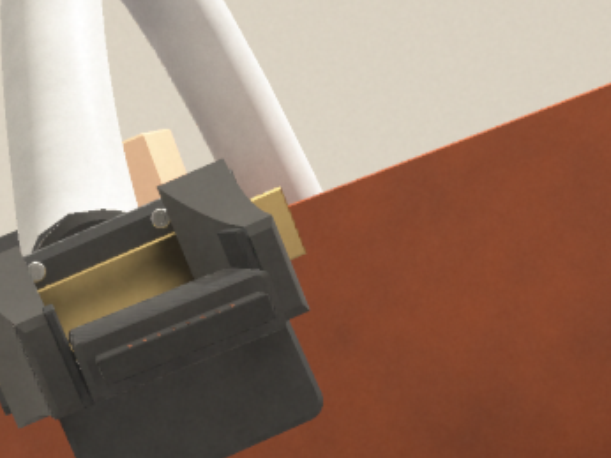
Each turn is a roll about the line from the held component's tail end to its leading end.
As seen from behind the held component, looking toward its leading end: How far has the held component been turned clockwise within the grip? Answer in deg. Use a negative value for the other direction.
-2
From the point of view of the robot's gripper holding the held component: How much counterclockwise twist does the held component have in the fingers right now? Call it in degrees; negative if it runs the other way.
2
